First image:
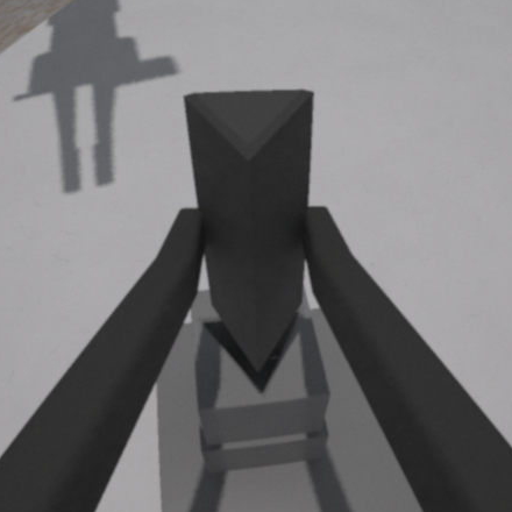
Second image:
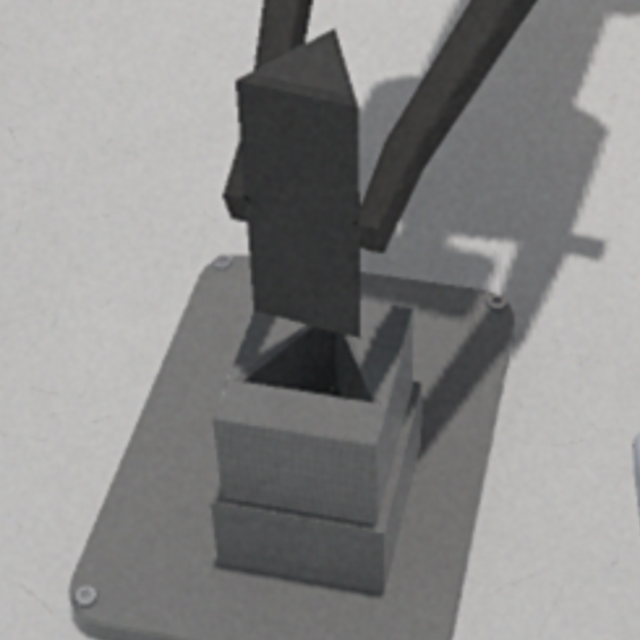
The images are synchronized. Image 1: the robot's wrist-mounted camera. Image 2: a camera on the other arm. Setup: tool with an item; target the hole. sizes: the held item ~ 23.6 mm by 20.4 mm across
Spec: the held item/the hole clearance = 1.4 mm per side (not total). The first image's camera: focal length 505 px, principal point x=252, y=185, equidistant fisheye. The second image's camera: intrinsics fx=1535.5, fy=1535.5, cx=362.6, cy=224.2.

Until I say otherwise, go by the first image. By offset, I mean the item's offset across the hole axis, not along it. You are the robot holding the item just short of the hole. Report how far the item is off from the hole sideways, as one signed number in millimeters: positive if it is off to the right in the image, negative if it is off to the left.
+0.7 mm

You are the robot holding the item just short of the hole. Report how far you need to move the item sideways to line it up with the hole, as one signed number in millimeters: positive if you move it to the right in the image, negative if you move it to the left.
-0.7 mm

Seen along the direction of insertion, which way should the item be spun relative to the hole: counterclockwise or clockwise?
It should be spun counterclockwise.

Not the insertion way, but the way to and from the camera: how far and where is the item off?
4.3 mm too close to the camera
